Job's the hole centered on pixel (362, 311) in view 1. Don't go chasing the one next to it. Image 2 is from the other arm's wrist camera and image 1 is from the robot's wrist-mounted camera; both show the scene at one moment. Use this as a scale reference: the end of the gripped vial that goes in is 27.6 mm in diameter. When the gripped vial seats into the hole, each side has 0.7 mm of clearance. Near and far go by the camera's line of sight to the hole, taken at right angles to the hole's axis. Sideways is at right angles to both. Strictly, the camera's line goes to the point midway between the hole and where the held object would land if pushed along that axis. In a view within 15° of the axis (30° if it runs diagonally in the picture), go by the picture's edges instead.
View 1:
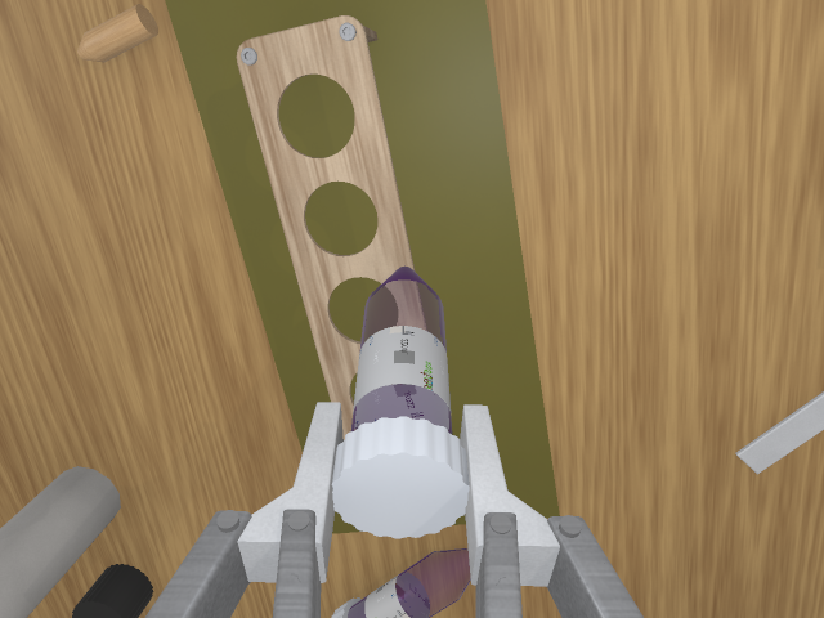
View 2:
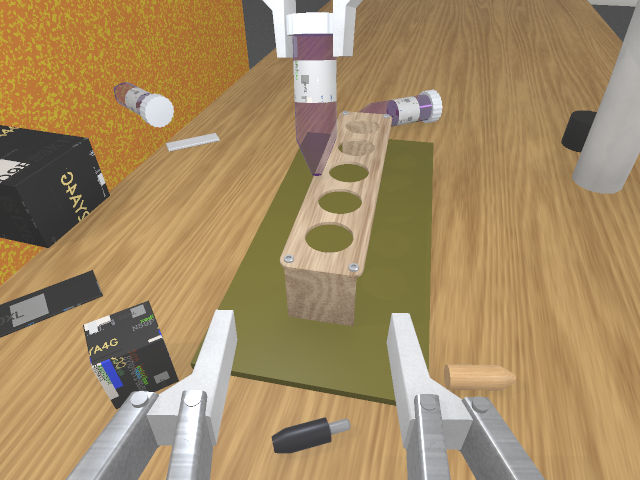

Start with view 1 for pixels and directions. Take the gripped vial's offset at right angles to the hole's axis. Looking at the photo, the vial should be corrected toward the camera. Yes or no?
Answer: No
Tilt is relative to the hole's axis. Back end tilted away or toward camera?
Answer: away
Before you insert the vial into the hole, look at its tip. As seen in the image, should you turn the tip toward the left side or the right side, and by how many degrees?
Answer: The right side, 14 degrees
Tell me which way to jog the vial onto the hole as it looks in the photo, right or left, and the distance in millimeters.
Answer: Left, 7.3 millimeters
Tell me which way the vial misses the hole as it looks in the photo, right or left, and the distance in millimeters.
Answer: Right, 7.3 millimeters
